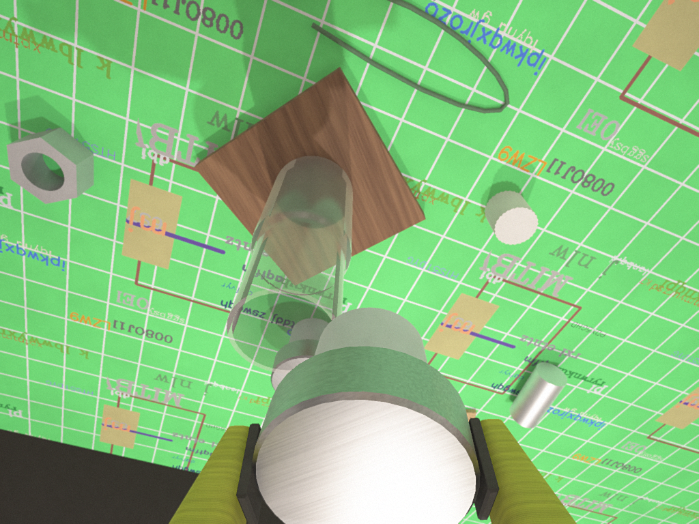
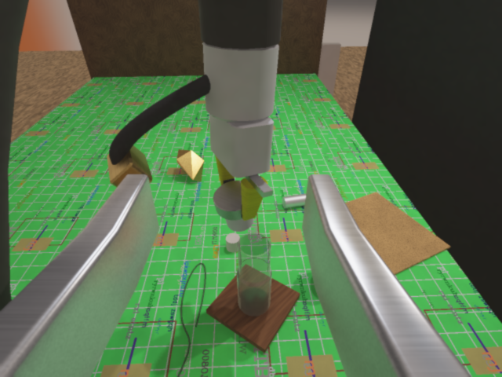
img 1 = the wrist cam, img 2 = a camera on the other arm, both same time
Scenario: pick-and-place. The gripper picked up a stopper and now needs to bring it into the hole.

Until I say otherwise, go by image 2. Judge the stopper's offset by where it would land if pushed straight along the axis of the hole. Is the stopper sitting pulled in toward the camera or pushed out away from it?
Pushed out away from the camera, 23.2 mm.
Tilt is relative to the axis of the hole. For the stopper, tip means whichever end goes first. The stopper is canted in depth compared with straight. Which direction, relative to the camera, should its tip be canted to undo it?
Toward the camera
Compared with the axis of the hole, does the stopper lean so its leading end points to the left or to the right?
right
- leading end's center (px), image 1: (370, 353)
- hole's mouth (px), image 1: (284, 334)
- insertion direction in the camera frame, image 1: [0.02, -0.55, 0.83]
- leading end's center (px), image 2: (240, 221)
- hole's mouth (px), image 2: (254, 243)
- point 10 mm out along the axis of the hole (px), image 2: (254, 237)
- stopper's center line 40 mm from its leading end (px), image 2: (234, 196)
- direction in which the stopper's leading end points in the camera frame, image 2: [0.12, 0.72, 0.68]
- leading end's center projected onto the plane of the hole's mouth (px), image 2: (240, 229)
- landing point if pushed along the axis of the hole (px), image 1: (369, 323)
